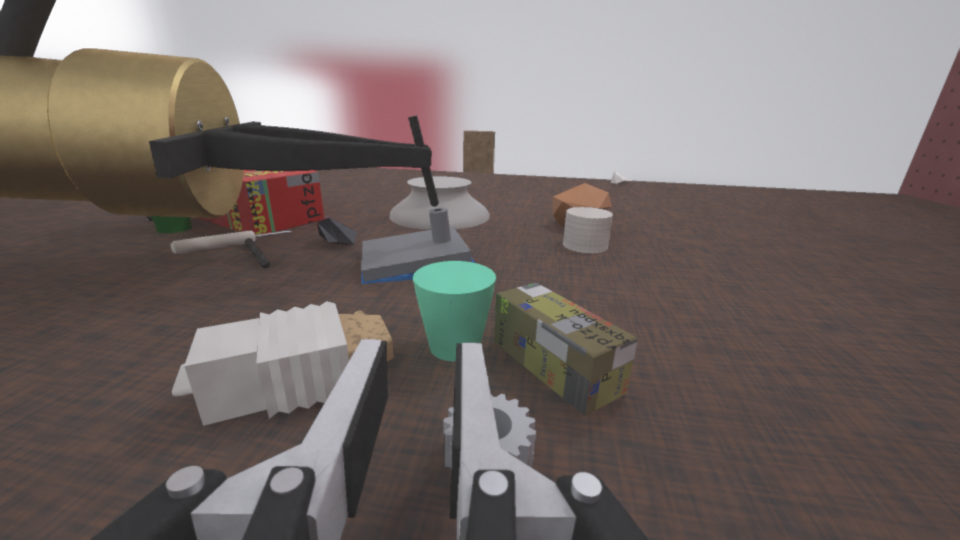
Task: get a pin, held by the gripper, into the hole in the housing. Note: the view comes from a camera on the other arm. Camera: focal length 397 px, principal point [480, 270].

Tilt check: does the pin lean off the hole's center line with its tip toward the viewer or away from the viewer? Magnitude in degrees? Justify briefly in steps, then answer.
If it were straight, the pin would be seen about 76° from end-on
It's seen about 75° from end-on
Its tail end leans 76 - 75 = 1° toward the viewer, so its tip points away from the viewer
Final answer: 1° away

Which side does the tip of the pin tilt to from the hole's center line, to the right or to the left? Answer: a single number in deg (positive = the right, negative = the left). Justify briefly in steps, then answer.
Tip at [435, 206]
50 mm back along its center line: [415, 127]
If it were straight, that would be at [424, 125]
The difference has a component of 9.2 px to the left
At about 1.68 px/mm, that's 9.2 / 1.68 = 5.5 mm
Its tail end leans asin(5.5 / 50) = 6° that way, so its tip points to the right
Final answer: 6

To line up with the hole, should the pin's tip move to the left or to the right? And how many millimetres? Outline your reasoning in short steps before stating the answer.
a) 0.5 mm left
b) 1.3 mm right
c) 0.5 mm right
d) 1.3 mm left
Tip at [435, 206], hole at [437, 210]
Gap along the axis ≈ 2.5 mm
Pushed straight in, it lands at [435, 210]
Its miss has a component of 2.0 px to the left
Scale that way ≈ 1.53 px/mm
Offset = 2.0 / 1.53 = 1.3 mm
Final answer: b

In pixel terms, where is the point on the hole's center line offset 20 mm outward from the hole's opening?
[433, 179]

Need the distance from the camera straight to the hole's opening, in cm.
26.4 cm

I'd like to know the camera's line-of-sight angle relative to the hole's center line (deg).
75

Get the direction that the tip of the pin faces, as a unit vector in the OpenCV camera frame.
[0.19, 0.88, 0.43]

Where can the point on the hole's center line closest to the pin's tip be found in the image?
[437, 206]
